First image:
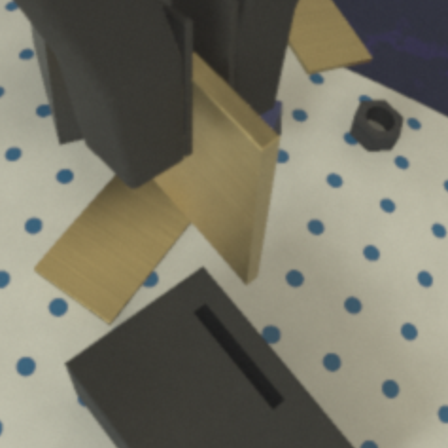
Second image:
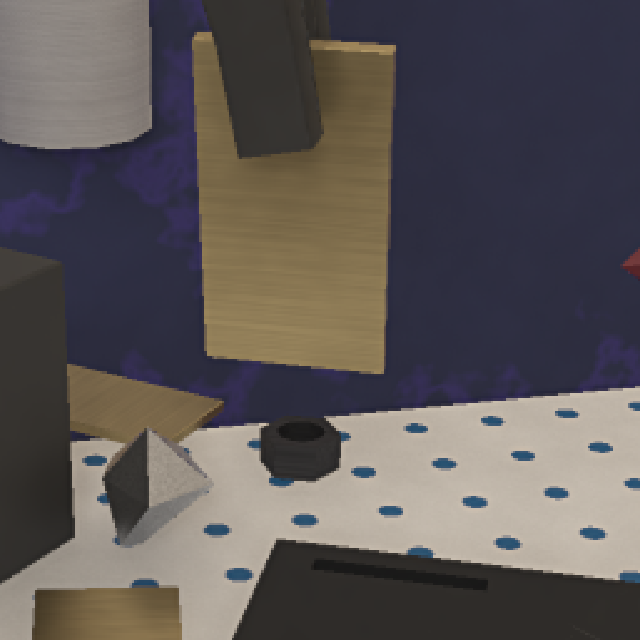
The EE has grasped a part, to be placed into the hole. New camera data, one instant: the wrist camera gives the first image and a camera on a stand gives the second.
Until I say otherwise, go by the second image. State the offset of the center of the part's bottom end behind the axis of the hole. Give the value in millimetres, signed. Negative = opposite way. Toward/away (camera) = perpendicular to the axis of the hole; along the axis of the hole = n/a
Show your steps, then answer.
The second image: tip at (295, 361), hole at (399, 574)
The first image: tip at (202, 224), hole at (238, 355)
Let g be the gap along the axis, d the offset away from the second image's camera, and s the offset to the right in the second image
s ≈ -22.1 mm
In the second image it looks 38.8 mm out along the axis: 0.87 g + 0.5 d + 0.02 s = 38.8
In the first image it looks 20.8 mm out along the axis: 0.32 g + 0.92 d - 0.21 s = 20.8
Solving: g = 43.8 mm, d = 2.3 mm
So: 2.3
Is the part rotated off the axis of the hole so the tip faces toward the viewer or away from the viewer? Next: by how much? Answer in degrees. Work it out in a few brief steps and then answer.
If it were straight, the part would be seen about 67° from end-on
It's seen about 57° from end-on
Its top leans 67 - 57 = 10° toward the viewer, so its tip points away from the viewer
So: 10° away
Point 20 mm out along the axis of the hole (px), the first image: (251, 333)
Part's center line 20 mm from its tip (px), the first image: (198, 187)
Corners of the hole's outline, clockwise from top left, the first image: (193, 312), (205, 303), (285, 399), (272, 410)
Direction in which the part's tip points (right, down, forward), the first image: [0.04, 0.25, 0.97]
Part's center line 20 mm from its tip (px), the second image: (294, 267)
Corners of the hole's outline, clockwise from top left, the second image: (315, 558), (488, 579), (486, 591), (311, 569)
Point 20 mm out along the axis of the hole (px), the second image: (405, 484)
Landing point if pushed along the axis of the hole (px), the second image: (289, 563)
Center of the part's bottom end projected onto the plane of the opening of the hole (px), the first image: (186, 297)
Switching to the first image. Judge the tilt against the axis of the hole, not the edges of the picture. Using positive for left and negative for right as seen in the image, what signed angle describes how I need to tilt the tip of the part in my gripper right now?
5°
